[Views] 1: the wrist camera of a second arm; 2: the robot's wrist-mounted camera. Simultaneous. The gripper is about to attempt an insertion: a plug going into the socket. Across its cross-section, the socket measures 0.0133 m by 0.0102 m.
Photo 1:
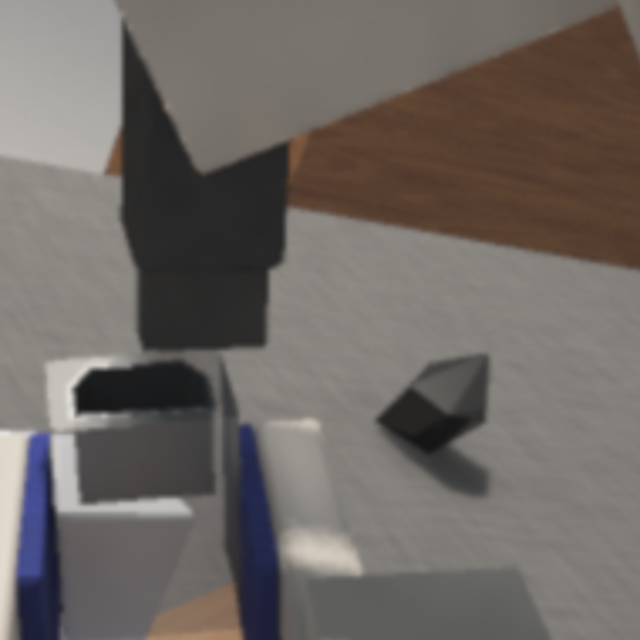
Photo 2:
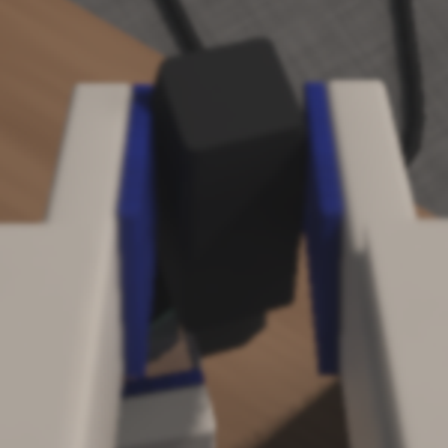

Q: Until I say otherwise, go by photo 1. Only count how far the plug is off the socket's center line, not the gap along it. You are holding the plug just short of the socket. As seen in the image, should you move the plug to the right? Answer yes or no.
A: No

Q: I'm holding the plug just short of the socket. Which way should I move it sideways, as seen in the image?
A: Left.

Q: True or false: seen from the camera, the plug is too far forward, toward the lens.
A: False

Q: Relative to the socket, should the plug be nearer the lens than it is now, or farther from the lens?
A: Nearer

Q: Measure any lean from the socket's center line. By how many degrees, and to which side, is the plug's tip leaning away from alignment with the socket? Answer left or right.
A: 3 degrees, left

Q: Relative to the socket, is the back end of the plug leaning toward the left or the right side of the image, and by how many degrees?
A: Toward the right side, 3 degrees

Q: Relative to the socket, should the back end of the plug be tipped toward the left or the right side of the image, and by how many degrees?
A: Toward the left side, 3 degrees
